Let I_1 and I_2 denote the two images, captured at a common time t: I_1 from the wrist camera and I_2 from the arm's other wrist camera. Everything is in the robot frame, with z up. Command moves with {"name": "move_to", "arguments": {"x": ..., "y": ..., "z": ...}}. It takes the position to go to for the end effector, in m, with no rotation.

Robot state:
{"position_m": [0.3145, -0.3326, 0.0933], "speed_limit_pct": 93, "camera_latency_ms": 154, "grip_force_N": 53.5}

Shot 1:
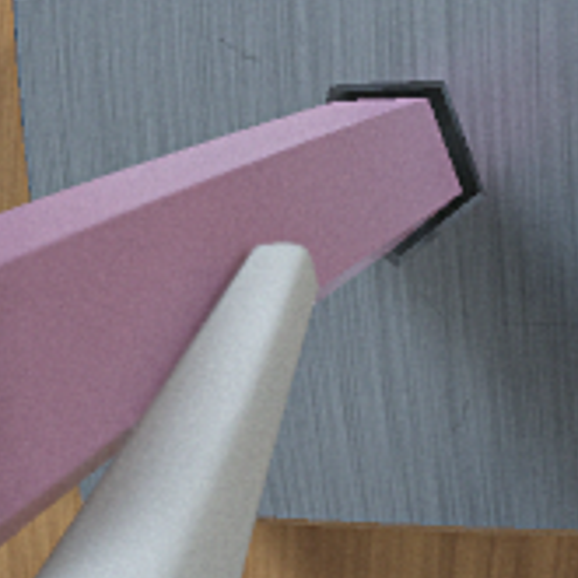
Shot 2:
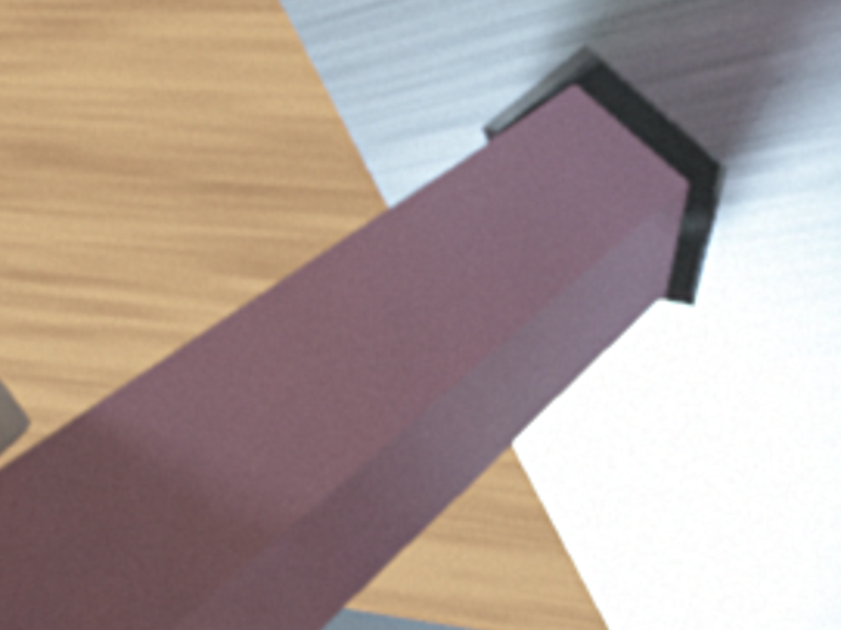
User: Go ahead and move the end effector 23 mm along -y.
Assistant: {"name": "move_to", "arguments": {"x": 0.3145, "y": -0.3556, "z": 0.0933}}
